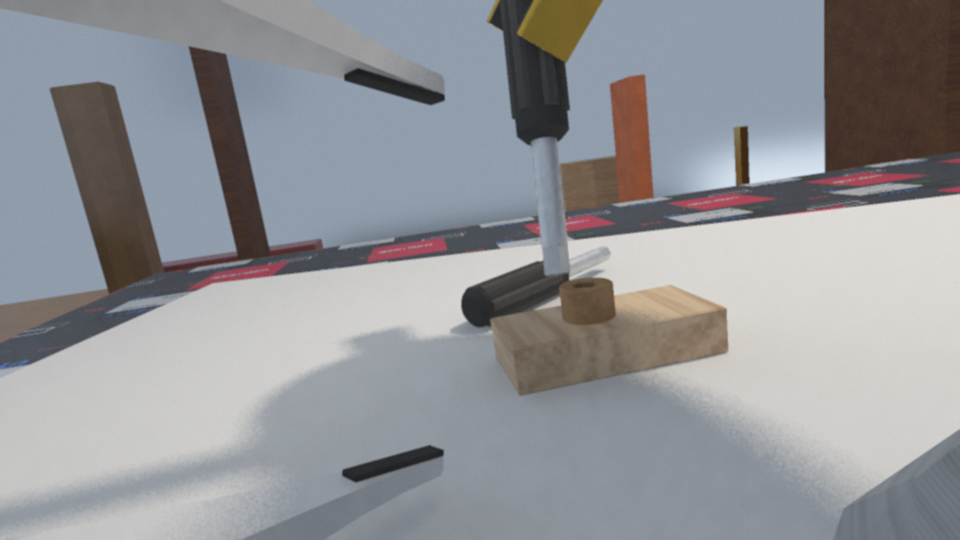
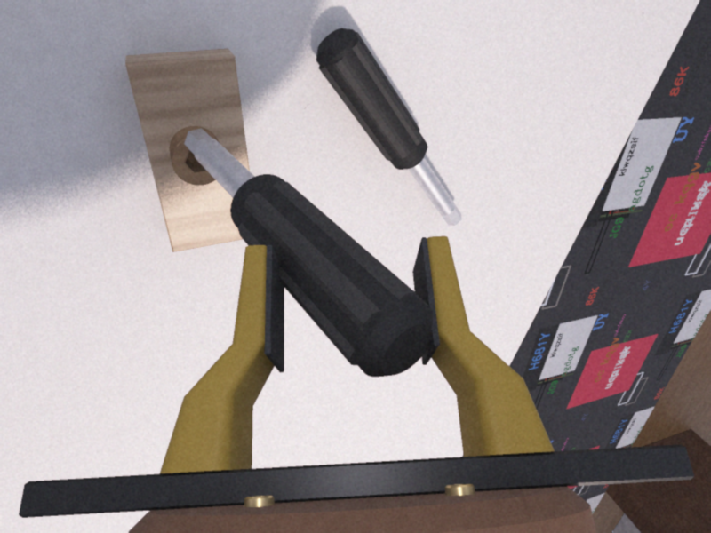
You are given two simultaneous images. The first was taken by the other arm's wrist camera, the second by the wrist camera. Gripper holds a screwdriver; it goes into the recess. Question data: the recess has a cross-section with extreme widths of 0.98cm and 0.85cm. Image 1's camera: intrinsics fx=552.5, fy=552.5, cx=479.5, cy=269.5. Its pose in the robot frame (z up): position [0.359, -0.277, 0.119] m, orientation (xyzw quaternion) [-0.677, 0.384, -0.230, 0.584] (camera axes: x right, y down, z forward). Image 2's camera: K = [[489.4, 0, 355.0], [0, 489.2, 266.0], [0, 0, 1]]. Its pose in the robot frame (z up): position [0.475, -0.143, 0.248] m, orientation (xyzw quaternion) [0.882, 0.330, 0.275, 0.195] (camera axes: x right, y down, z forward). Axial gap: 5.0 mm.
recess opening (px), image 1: (585, 283)
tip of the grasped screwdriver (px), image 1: (557, 275)
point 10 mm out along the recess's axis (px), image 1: (582, 256)
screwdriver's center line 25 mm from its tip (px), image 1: (550, 205)
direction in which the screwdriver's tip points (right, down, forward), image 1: [0.10, 0.99, -0.04]
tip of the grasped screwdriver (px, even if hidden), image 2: (196, 140)
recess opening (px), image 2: (199, 161)
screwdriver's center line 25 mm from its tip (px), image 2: (225, 168)
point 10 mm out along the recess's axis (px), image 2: (202, 171)
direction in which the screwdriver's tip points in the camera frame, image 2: [-0.57, -0.52, 0.64]
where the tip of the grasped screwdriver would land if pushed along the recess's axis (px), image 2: (195, 135)
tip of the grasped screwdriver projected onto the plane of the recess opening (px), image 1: (559, 288)
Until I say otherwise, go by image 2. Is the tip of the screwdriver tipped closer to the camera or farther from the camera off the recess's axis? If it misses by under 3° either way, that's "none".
closer
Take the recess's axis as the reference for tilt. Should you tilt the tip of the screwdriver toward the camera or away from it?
away
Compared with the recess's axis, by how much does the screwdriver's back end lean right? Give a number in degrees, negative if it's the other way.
13
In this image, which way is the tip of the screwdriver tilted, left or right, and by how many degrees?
Left, 13 degrees
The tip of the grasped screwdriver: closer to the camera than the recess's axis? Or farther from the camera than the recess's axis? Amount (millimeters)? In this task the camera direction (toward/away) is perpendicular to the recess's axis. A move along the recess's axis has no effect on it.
10 mm closer
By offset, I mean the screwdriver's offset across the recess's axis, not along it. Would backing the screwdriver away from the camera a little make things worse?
No
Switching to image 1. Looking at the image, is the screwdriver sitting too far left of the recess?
Yes
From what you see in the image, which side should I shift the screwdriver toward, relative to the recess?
The right
